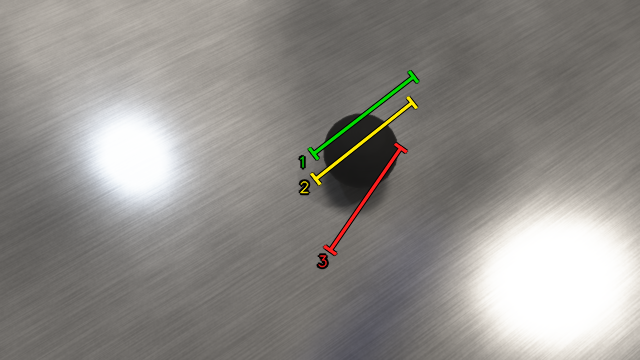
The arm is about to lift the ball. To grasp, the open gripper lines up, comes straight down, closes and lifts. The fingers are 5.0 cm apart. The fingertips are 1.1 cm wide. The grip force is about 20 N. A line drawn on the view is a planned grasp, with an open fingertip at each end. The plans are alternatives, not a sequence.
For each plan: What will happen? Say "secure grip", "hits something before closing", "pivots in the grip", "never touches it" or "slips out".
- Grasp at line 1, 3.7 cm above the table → never touches it
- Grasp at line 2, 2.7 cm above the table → slips out
